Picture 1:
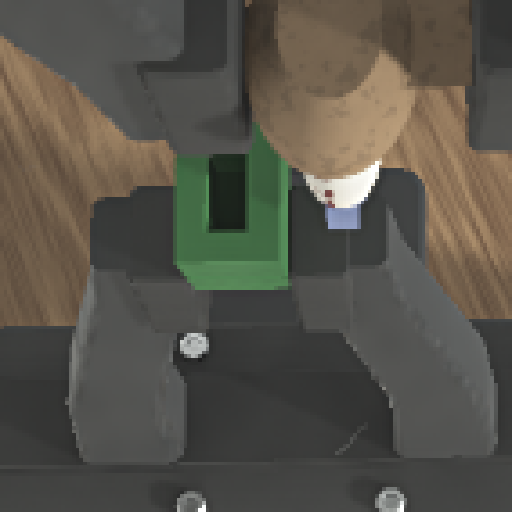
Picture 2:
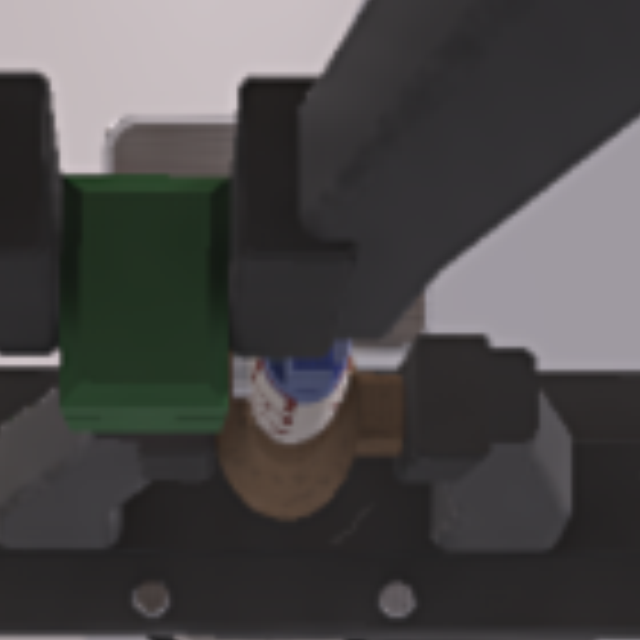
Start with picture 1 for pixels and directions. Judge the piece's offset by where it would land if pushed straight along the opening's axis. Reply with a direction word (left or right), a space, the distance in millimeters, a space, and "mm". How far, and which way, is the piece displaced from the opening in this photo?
right 13.0 mm
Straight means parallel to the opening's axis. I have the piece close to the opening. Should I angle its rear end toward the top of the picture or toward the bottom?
Bottom
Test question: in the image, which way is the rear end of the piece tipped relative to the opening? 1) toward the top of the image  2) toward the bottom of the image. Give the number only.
1
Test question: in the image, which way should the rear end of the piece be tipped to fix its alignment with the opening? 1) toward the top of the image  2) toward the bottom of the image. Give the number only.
2
